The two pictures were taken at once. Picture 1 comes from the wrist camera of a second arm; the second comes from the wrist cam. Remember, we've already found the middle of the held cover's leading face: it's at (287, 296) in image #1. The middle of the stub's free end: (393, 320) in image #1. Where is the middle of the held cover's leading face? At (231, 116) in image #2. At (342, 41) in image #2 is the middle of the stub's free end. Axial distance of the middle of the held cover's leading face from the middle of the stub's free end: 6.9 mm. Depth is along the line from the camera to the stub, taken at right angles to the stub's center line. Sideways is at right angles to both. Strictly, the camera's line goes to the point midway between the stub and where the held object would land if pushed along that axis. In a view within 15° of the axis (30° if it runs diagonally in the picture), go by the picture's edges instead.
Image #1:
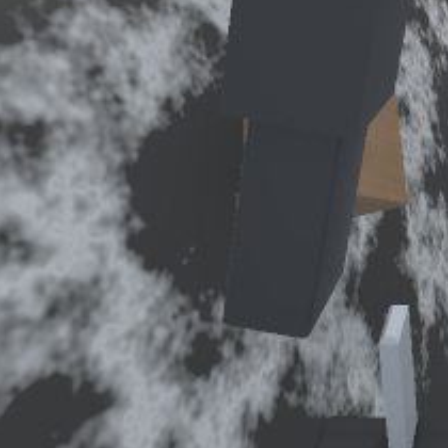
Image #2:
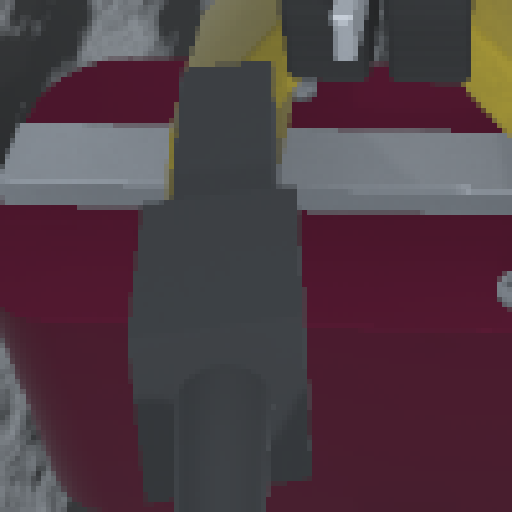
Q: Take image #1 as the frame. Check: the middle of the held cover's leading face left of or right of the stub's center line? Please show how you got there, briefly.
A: Leading end at (287, 296), stub at (393, 320)
Gap along the axis ≈ 6.9 mm
Pushed straight on, it lands at (295, 345)
Its miss has a component of 101.3 px left
Scale that way ≈ 9.37 px/mm
Offset = 101.3 / 9.37 = 10.8 mm
So: left
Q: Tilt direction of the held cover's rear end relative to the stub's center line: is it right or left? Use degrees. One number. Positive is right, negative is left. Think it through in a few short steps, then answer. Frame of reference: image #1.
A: Leading end at (287, 296)
20 mm back along its center line: (314, 122)
If it were straight, that would be at (261, 130)
The difference has a component of 52.6 px right
At about 10.91 px/mm, that's 52.6 / 10.91 = 4.8 mm
Its rear end leans asin(4.8 / 20) = 14° that way, so its leading end points left
So: +14
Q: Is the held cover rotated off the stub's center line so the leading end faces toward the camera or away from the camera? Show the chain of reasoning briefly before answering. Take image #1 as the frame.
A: If it were straight, the held cover would be seen about 51° from end-on
It's seen about 54° from end-on
Its rear end leans 54 - 51 = 3° away from the camera, so its leading end points toward the camera
So: toward
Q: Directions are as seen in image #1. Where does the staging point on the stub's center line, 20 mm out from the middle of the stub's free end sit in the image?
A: (381, 172)
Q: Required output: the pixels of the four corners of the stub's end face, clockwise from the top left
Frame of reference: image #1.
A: (393, 304), (402, 304), (393, 336), (384, 336)
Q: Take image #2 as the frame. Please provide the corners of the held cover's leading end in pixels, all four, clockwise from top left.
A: (180, 66), (272, 57), (279, 164), (190, 174)
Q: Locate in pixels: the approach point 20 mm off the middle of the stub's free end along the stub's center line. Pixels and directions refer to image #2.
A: (311, 192)
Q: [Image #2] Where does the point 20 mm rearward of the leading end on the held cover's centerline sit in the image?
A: (227, 253)
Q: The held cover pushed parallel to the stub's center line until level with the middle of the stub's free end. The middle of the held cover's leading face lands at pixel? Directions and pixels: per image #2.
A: (245, 68)
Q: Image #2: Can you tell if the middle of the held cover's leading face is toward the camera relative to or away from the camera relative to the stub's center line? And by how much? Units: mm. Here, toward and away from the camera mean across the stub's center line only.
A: 6.2 mm away
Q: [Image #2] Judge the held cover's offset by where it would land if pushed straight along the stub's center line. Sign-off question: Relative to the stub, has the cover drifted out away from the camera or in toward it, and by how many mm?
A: Out away from the camera, 6.2 mm
